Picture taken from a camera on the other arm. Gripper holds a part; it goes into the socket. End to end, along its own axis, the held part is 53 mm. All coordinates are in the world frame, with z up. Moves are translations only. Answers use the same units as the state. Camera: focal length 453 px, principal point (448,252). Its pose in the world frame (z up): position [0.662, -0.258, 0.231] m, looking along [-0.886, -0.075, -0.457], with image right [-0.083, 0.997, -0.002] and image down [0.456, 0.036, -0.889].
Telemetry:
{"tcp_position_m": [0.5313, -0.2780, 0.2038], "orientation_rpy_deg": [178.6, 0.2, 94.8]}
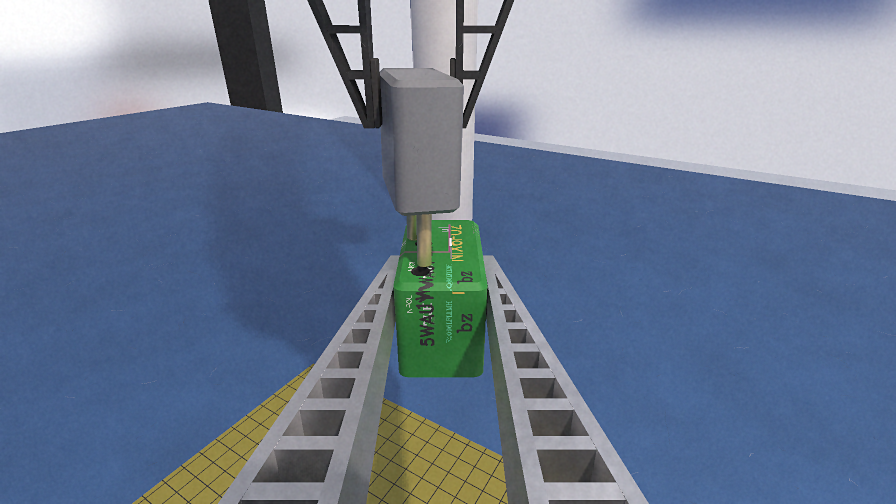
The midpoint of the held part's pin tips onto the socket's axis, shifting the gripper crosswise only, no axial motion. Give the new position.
[0.5336, -0.2766, 0.2038]
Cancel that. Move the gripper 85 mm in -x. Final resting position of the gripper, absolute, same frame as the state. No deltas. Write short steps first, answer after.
Now at [0.5313, -0.2780, 0.2038]
Move by [-0.0850, 0.0000, 0.0000]
x: 0.5313 - 0.0850 = 0.4463
y: -0.2780 + 0.0000 = -0.2780
z: 0.2038 + 0.0000 = 0.2038
=> [0.4463, -0.2780, 0.2038]
